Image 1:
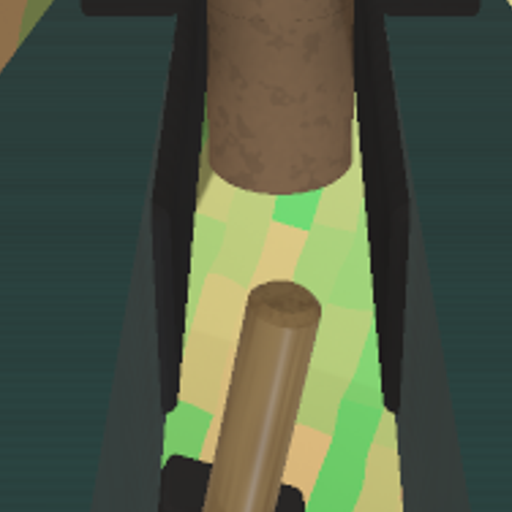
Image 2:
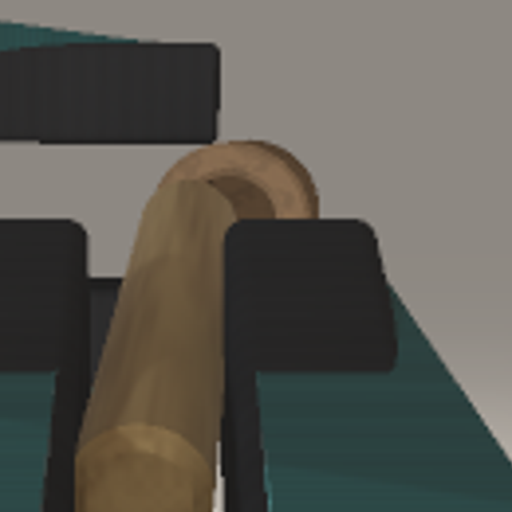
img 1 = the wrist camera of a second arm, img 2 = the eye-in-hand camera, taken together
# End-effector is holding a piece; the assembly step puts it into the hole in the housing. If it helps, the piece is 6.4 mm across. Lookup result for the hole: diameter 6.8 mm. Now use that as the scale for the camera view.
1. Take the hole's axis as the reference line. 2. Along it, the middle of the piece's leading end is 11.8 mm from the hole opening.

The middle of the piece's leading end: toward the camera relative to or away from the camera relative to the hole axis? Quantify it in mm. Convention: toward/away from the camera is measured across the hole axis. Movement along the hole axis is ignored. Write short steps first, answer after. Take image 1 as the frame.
Leading end at (286, 296), hole at (280, 162)
Gap along the axis ≈ 11.8 mm
Pushed straight in, it lands at (286, 172)
Its miss has a component of 10.7 px toward the camera
Scale that way ≈ 5.78 px/mm
Offset = 10.7 / 5.78 = 1.9 mm
So: toward, 1.9 mm

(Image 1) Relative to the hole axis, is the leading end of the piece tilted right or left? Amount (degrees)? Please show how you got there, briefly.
Leading end at (286, 296)
20 mm back along its center line: (246, 475)
If it were straight, that would be at (286, 485)
The difference has a component of 40.0 px left
At about 11.15 px/mm, that's 40.0 / 11.15 = 3.6 mm
Its rear end leans asin(3.6 / 20) = 10° that way, so its leading end points right
So: right, 10°

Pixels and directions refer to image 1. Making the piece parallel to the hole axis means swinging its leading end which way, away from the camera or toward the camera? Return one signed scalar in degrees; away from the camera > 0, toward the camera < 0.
3

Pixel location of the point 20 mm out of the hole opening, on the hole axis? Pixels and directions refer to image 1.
(280, 364)

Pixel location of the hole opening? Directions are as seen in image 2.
(229, 223)

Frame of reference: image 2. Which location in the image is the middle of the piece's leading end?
(189, 223)

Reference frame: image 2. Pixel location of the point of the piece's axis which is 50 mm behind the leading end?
(141, 485)

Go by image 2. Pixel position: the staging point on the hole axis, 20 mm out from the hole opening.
(206, 238)

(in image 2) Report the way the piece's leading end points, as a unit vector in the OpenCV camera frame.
[0.06, -0.31, 0.95]

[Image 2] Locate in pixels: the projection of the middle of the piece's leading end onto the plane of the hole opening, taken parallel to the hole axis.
(203, 216)
